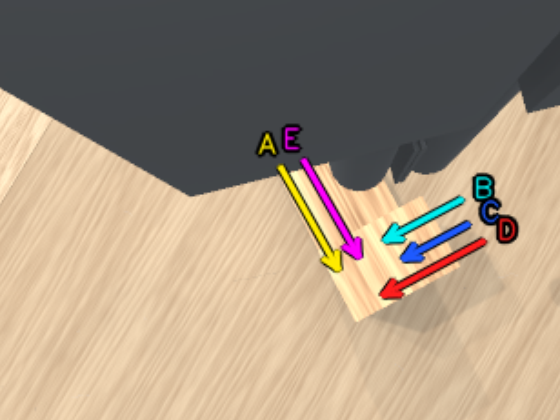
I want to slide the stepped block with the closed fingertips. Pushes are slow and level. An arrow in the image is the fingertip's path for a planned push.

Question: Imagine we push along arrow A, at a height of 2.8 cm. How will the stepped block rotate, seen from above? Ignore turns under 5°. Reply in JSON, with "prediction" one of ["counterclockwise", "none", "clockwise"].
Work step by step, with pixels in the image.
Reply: The push goes from (280, 167) to (337, 268).
In the image, it goes mostly down.
The center of mass is at (370, 244).
The push's line passes left of the center of mass.
Pushing down, left of the center of mass, turns it counterclockwise.
Answer: {"prediction": "counterclockwise"}
